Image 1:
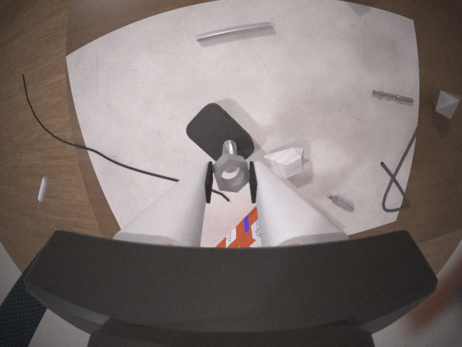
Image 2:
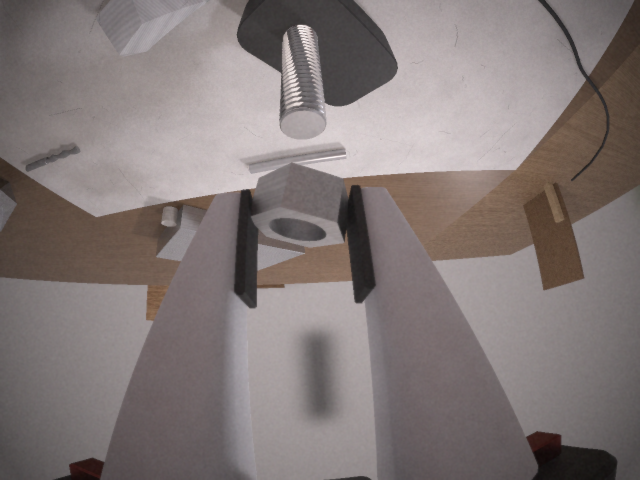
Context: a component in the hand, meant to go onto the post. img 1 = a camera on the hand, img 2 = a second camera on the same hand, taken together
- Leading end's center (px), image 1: [229, 169]
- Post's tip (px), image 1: [229, 165]
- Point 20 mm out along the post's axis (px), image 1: [229, 178]
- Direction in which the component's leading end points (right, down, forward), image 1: [-0.22, -0.42, 0.88]
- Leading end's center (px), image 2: [305, 189]
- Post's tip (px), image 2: [303, 126]
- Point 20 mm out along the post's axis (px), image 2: [305, 197]
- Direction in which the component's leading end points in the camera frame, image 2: [0.16, -0.93, 0.33]
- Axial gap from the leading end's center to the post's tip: 15.9 mm
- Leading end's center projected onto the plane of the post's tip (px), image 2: [303, 136]
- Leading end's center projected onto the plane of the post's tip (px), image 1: [229, 159]
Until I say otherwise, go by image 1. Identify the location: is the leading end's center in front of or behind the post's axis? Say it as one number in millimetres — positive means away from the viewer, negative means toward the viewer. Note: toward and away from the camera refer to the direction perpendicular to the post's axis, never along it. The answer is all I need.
-4.3
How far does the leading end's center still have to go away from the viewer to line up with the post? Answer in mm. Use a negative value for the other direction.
4.3
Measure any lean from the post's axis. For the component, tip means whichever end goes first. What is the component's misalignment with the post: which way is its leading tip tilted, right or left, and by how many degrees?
Left, 13 degrees
